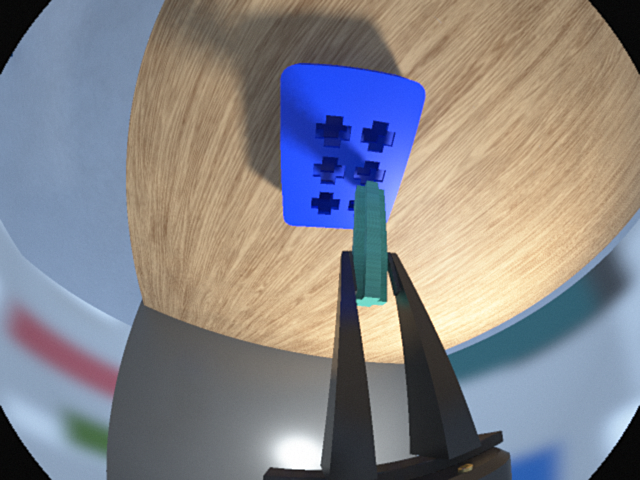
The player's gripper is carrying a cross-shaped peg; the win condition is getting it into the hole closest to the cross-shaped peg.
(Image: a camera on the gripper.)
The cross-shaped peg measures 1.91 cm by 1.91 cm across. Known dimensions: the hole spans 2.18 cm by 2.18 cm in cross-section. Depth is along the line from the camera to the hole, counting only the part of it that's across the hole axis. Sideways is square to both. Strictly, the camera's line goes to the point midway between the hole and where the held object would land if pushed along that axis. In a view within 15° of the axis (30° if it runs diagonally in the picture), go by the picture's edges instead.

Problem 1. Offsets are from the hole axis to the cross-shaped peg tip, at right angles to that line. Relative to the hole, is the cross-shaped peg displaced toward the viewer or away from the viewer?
Away from the viewer

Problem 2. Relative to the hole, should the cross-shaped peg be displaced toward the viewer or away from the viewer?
Toward the viewer

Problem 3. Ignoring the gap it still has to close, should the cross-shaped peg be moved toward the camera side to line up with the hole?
Yes

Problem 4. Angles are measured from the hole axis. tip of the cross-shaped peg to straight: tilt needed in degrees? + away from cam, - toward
+10°

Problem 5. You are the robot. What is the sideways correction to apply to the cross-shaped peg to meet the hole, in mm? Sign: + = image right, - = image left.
+3.8 mm

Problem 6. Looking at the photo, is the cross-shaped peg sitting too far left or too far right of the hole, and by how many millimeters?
Too far left, 3.8 mm

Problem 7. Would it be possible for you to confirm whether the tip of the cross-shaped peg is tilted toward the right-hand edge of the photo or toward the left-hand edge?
It is tilted toward the right-hand edge.

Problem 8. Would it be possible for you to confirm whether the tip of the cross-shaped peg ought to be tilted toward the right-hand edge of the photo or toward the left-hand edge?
It ought to be tilted toward the left-hand edge.

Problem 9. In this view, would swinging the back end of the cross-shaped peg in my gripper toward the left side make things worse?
Yes
